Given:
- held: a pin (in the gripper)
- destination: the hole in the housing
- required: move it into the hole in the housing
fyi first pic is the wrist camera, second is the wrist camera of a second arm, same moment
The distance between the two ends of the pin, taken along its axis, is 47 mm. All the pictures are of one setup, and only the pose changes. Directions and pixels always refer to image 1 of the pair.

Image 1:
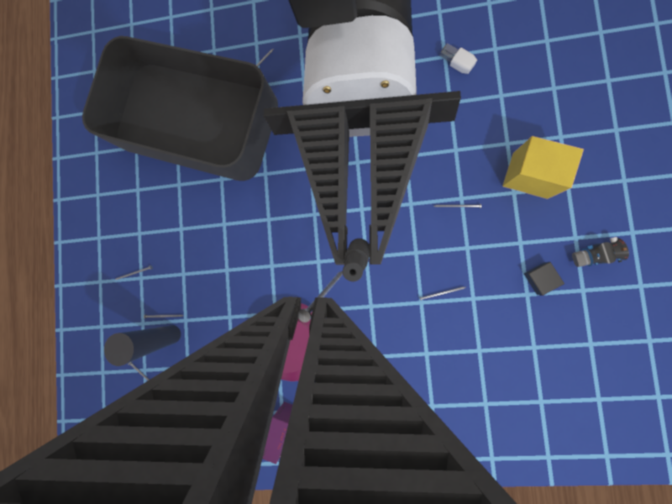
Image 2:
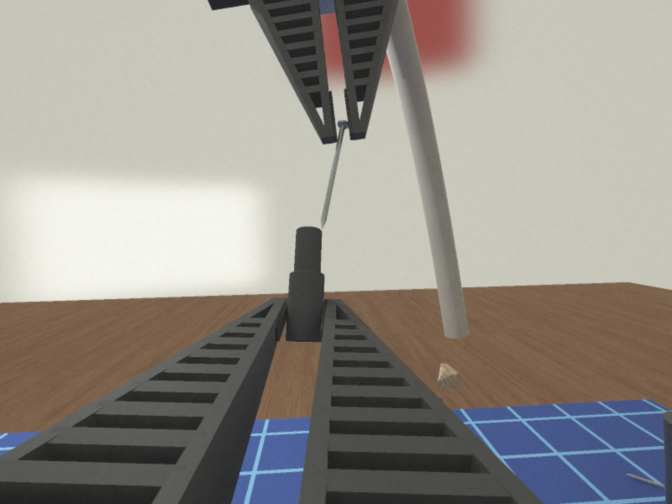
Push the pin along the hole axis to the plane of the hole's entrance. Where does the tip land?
(342,271)

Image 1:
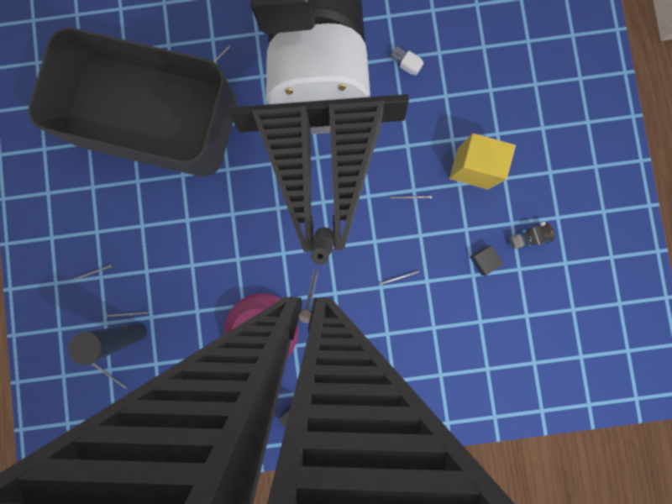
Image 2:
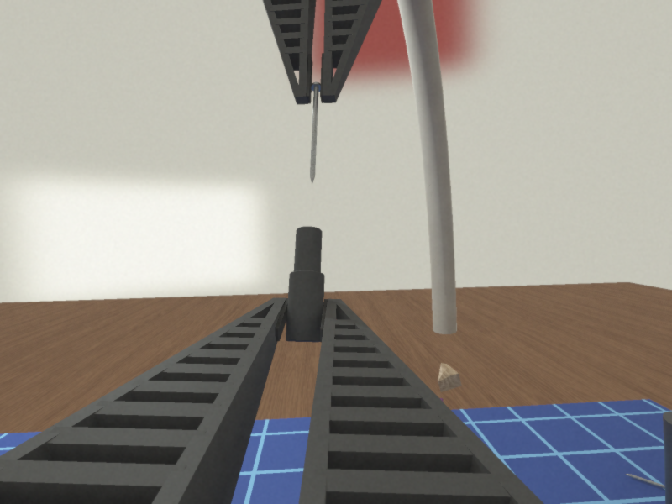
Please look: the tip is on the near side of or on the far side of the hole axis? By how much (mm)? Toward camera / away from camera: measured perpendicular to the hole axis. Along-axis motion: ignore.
0.0 mm
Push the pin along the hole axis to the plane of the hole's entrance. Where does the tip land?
(319,256)

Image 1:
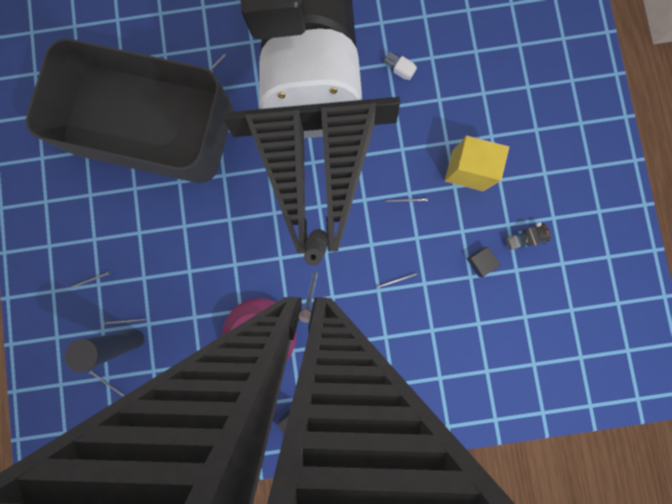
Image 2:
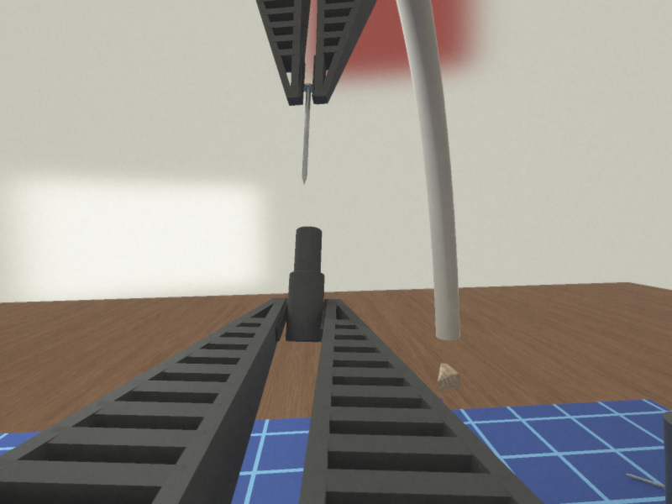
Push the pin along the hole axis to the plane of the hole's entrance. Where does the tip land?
(318,258)

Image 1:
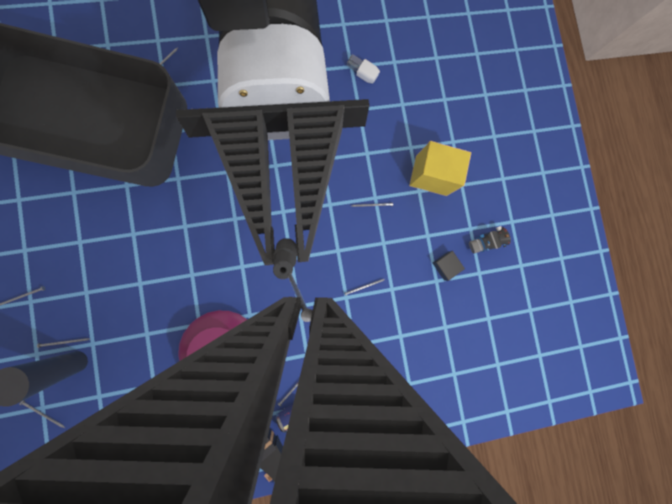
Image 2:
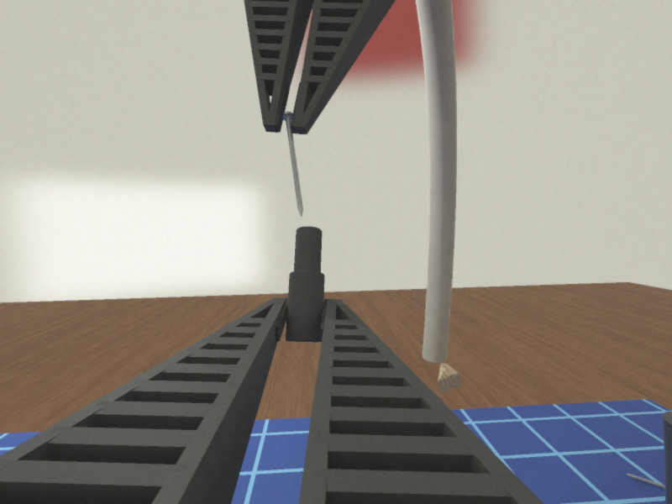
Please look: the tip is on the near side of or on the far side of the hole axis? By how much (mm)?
1.1 mm to the near side
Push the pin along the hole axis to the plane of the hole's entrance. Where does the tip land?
(289,268)

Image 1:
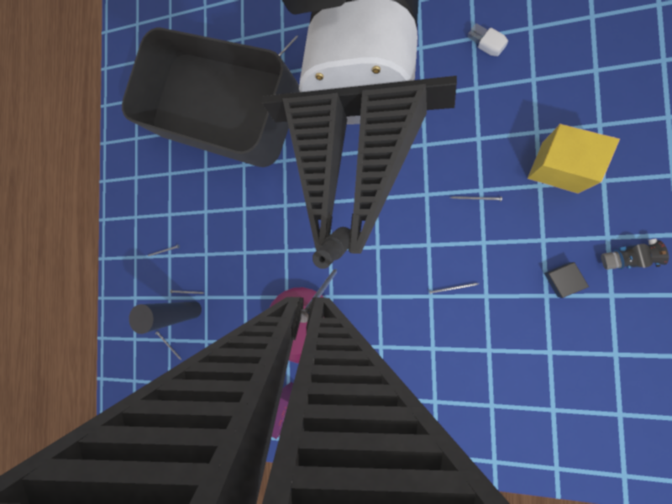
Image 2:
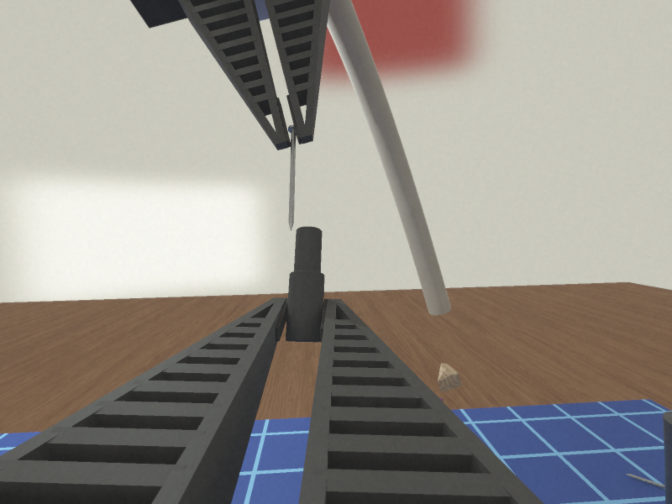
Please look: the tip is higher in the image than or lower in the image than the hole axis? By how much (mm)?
3.6 mm lower
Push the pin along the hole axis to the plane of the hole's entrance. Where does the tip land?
(337,268)

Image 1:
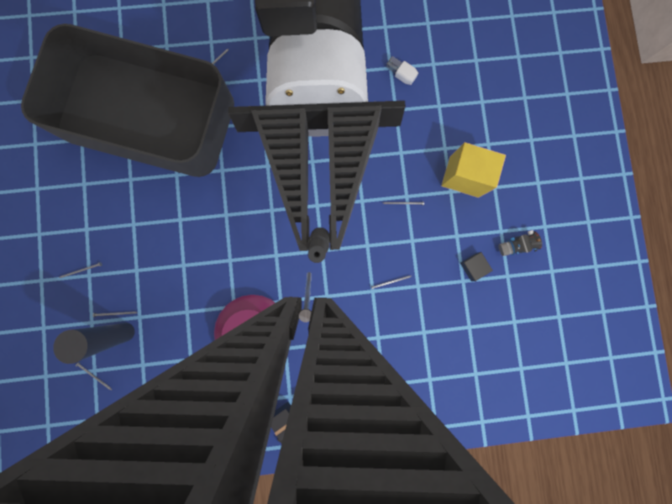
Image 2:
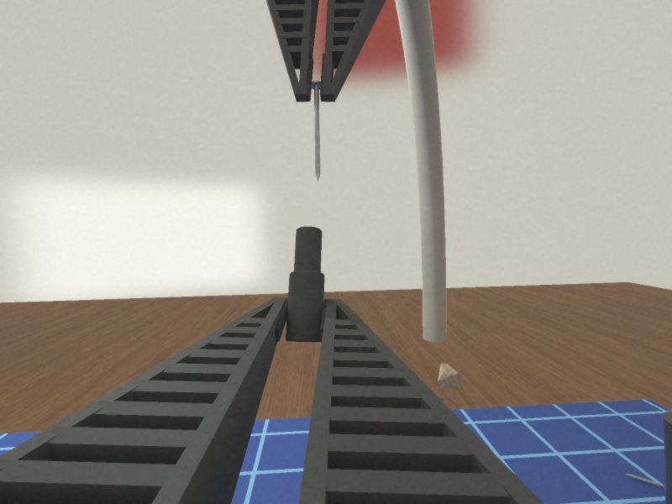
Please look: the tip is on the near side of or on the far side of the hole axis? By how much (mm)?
2.6 mm to the far side
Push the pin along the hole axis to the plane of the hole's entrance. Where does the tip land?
(312,258)
